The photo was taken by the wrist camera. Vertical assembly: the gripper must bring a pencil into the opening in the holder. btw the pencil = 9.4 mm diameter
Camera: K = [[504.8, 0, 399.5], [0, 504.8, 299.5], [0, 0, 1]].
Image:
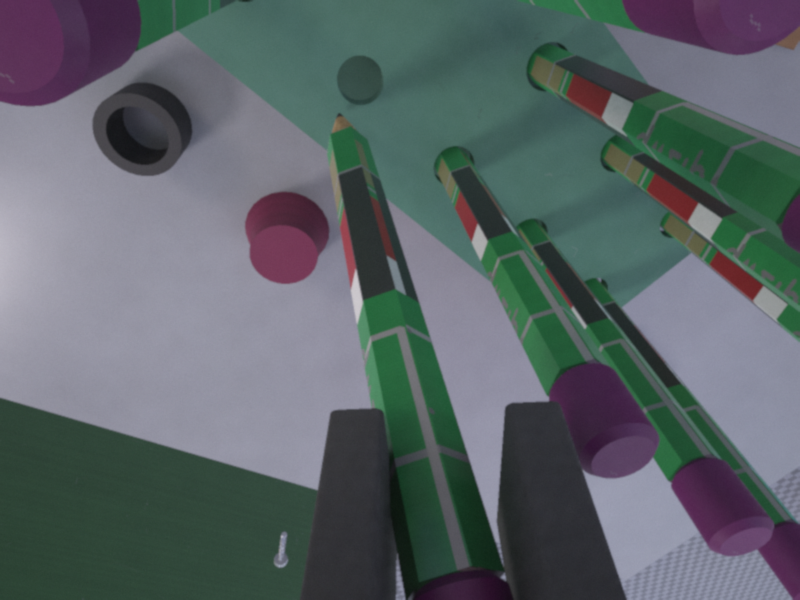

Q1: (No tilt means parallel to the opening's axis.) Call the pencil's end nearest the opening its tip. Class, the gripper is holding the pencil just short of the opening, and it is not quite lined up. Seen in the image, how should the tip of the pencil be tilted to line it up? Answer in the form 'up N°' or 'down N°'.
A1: down 8°
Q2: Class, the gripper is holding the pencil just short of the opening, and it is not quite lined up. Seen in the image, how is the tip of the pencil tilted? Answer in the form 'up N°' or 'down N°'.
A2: up 8°
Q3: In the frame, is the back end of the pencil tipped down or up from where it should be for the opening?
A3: down
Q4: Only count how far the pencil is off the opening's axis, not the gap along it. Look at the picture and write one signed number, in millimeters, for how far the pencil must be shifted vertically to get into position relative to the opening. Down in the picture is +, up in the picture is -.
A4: -7.2 mm
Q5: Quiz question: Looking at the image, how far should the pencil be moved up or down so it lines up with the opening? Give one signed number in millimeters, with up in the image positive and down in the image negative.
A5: +7.2 mm
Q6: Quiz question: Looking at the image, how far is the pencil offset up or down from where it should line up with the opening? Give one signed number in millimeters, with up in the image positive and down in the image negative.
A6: -7.2 mm
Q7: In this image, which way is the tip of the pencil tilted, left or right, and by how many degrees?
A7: Left, 4 degrees
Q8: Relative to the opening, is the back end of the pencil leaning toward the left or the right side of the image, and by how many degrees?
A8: Toward the right side, 4 degrees
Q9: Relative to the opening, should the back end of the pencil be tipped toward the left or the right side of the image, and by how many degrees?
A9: Toward the left side, 4 degrees
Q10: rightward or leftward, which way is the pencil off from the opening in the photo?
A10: leftward
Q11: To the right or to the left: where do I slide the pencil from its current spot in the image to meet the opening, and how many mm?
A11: To the right, 5.5 mm
